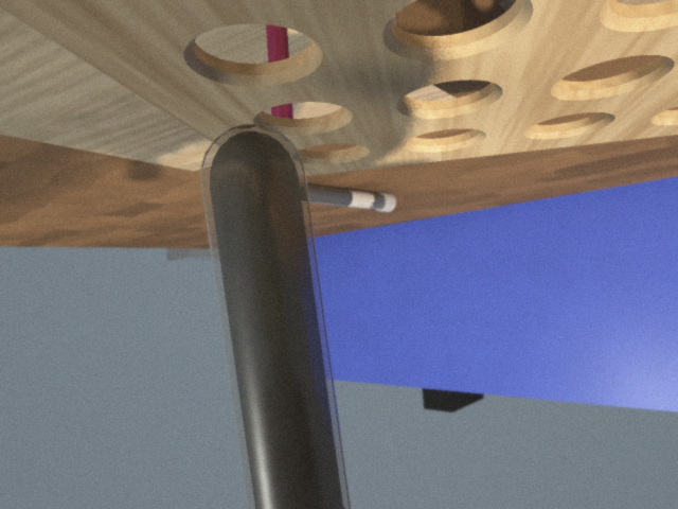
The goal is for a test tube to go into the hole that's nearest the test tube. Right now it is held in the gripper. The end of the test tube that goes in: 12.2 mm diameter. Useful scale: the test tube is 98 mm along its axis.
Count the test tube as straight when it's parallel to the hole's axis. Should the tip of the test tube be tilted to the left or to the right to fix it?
The tip should be tilted to the right.
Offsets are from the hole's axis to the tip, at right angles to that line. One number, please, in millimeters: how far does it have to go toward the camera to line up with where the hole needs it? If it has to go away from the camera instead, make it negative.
+1.0 mm
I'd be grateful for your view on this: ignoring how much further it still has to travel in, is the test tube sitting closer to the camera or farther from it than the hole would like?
farther
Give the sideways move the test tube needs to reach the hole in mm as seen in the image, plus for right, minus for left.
+1.4 mm
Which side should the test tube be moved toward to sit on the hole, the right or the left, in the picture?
right
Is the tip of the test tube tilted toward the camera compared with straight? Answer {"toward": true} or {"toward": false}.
{"toward": true}
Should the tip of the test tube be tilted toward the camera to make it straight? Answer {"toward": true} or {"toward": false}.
{"toward": false}
